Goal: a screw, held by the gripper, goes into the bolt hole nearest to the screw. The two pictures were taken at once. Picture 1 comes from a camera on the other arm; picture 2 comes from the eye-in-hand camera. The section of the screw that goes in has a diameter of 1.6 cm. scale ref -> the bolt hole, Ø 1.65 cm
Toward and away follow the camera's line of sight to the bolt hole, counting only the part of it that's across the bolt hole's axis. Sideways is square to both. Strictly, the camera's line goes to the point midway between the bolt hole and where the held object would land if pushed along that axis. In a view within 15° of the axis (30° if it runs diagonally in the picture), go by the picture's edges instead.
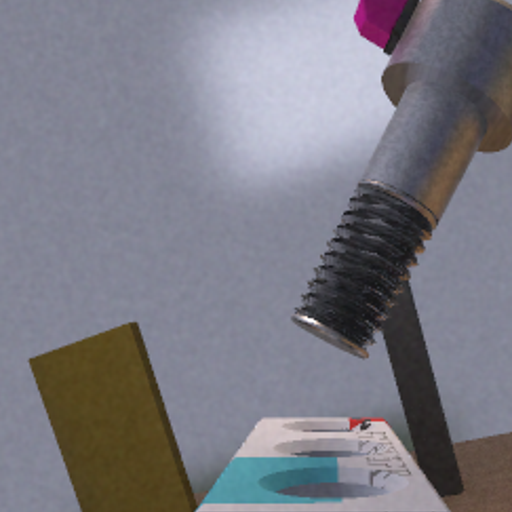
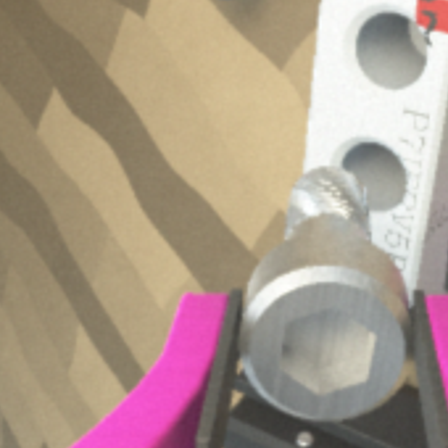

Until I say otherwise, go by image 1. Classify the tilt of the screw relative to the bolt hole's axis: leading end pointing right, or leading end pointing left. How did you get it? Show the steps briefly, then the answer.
Leading end at (328, 339)
50 mm back along its center line: (464, 75)
If it were straight, that would be at (327, 30)
The difference has a component of 139.6 px right
At about 6.03 px/mm, that's 139.6 / 6.03 = 23.2 mm
Its back end leans asin(23.2 / 50) = 28° that way, so its leading end points left
So: Left
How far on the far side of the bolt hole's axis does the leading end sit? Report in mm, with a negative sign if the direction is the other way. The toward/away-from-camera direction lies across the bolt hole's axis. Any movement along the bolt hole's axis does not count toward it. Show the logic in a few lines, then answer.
Image 1: leading end at (328, 339), bolt hole at (330, 447)
Image 2: leading end at (328, 201), bolt hole at (369, 180)
Let g be the gap along the axis, d the offset away from image 1's camera, and s the offset to the right in image 1
s ≈ -0.4 mm
In image 1 it looks 18.8 mm out along the axis: 0.99 g + 0.16 d = 18.8
In image 2 it looks 9.1 mm out along the axis: 0.54 g - 0.64 d - 0.55 s = 9.1
Solving: g = 18.7 mm, d = 1.9 mm
So: +1.9
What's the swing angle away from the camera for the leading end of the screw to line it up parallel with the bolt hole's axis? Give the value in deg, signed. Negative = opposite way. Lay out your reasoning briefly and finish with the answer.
If it were straight, the screw would be seen about 89° from end-on
It's seen about 94° from end-on
Its back end leans 94 - 89 = 5° away from the camera, so its leading end points toward the camera
So: +5
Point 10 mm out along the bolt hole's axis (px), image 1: (330, 390)
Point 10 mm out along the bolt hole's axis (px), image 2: (348, 195)
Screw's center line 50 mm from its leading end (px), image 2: (327, 325)
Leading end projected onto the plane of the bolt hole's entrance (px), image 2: (369, 172)
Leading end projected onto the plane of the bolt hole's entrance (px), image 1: (328, 445)
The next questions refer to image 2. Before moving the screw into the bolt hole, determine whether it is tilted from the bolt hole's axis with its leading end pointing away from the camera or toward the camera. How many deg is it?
Away, 23°
